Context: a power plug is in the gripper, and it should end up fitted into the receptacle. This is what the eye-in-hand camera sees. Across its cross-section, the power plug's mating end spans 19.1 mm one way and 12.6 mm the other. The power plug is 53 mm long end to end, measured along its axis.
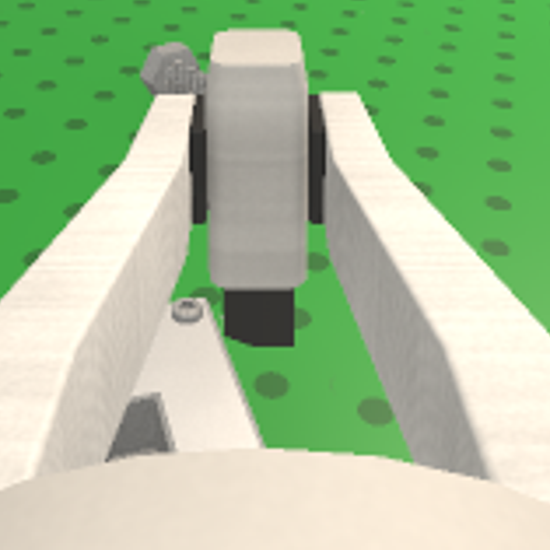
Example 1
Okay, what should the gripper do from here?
Tilt the power plug's rear end 3° right and 6° to the near side, pivoting on its tip. Twist it 18° counterclockwise, as seen from its rear end. Move the power plug 22.3 mm left and 23.4 mm to the near side. Then guide it straight in.

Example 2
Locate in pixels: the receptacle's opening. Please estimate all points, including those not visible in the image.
(129, 447)

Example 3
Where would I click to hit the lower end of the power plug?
(258, 315)

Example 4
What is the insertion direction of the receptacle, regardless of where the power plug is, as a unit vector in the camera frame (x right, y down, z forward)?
[-0.04, 0.92, 0.40]

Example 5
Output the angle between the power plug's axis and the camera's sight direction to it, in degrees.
55°

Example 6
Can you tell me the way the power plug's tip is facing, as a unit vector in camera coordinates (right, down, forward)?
[0.01, 0.95, 0.30]

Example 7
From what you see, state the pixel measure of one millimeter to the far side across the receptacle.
4.9

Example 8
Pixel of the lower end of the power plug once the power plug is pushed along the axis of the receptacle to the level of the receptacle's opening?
(256, 350)
